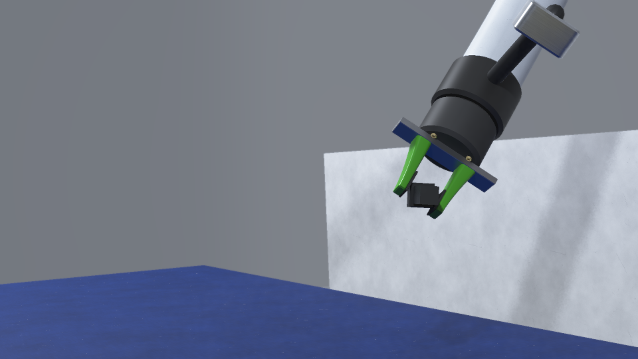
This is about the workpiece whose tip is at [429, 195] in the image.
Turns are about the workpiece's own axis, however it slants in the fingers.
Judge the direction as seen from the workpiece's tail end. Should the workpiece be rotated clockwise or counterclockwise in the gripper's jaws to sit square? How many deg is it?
30.3 deg counterclockwise
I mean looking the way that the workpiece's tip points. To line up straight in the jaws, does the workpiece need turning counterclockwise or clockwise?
counterclockwise
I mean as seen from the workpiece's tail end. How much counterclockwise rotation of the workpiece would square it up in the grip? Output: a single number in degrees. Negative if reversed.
30.3
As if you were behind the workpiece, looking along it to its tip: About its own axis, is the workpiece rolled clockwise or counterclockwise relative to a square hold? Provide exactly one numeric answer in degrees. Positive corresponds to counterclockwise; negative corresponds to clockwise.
-30.3
